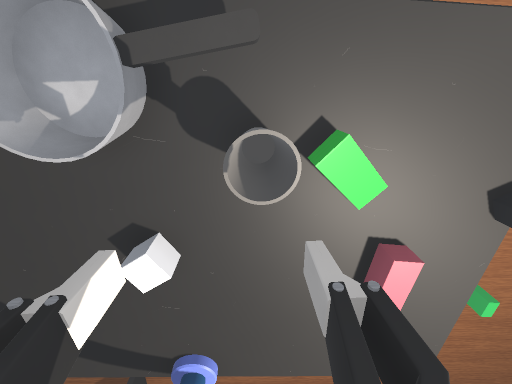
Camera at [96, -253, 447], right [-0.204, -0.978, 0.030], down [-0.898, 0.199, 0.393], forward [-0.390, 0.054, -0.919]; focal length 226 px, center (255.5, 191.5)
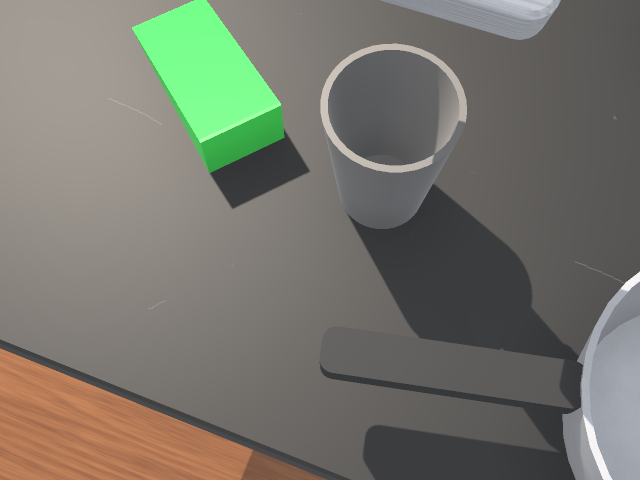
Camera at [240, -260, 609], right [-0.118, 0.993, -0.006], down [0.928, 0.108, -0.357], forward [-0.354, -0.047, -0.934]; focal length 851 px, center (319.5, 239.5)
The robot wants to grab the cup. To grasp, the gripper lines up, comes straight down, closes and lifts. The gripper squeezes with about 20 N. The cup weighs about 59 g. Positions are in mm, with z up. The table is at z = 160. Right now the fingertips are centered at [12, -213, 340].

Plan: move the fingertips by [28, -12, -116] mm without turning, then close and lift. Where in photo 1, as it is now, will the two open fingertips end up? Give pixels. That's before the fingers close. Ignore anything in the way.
[180, 162] and [286, 158]

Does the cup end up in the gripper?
No.

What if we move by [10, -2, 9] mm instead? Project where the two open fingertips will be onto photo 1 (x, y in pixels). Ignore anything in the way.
[108, 262] and [310, 253]

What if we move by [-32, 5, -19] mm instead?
[146, 283] and [296, 276]

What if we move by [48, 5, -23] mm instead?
[98, 178] and [278, 171]

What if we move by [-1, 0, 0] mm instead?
[121, 267] and [304, 258]
